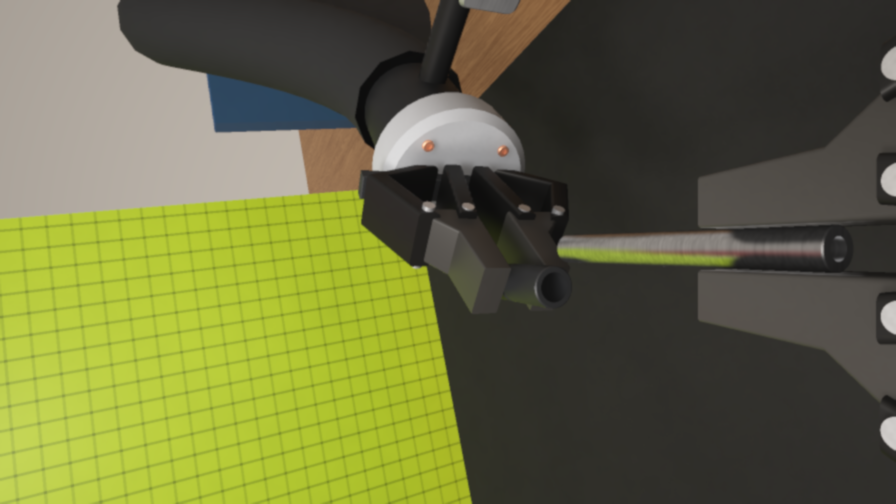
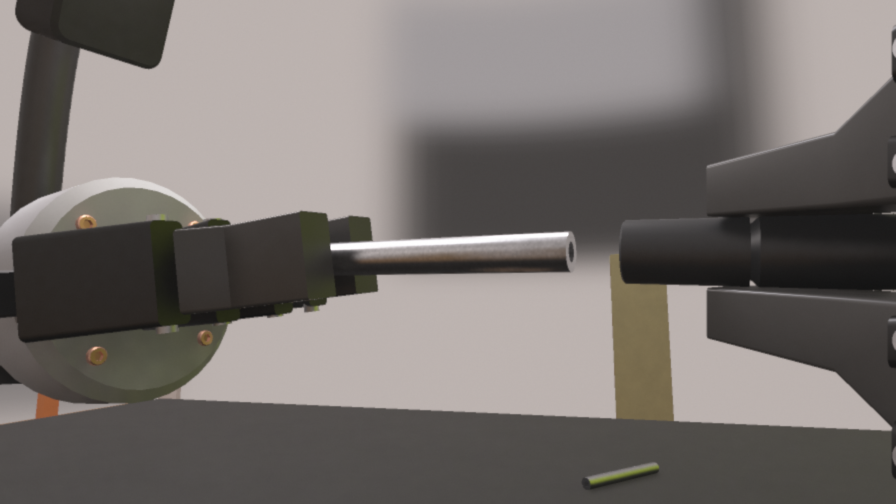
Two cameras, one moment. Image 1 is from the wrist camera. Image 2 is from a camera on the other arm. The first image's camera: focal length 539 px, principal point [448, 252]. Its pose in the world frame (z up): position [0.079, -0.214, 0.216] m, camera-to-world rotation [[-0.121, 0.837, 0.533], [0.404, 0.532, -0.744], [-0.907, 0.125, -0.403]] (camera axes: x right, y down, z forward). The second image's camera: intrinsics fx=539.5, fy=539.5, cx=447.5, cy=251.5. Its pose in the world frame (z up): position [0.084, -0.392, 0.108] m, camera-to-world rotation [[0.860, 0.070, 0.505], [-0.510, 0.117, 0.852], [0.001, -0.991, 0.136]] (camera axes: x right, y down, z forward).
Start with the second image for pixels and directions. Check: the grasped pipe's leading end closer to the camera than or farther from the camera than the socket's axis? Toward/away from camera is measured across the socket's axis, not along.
Closer

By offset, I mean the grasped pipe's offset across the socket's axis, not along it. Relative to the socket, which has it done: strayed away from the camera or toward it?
toward

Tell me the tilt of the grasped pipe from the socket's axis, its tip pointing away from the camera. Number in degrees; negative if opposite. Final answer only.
0

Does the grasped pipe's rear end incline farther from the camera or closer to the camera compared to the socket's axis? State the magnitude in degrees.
0°

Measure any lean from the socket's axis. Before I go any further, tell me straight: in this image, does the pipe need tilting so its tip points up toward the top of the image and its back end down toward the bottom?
No

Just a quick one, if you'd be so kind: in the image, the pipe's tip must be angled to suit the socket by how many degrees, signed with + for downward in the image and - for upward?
+2°
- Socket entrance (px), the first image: [554, 287]
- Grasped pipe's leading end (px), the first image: [569, 248]
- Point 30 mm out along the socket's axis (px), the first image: [618, 295]
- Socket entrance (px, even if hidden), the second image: [624, 252]
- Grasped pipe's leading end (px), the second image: [571, 251]
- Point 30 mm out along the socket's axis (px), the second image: [488, 252]
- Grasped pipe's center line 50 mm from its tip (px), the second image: [359, 258]
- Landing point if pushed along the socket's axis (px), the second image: [613, 251]
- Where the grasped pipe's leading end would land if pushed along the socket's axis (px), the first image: [554, 248]
